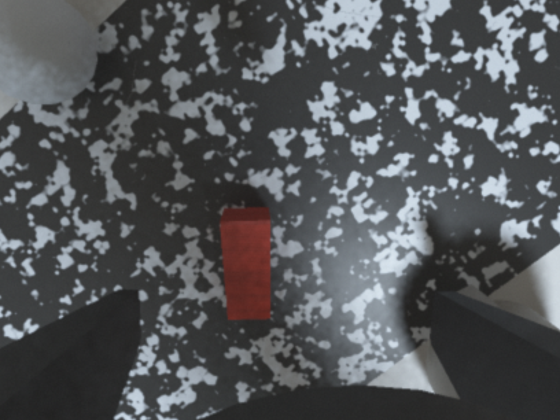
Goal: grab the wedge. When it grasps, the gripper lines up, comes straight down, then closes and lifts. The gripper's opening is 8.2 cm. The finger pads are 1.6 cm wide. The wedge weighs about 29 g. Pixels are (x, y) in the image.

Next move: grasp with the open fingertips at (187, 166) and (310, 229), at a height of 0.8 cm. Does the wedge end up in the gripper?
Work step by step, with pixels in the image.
Way in: clear.
The fingers overlap it by 2.0 cm from their tips.
They meet a corner or a slope.
That's too steep for friction to hold.
Answer: No
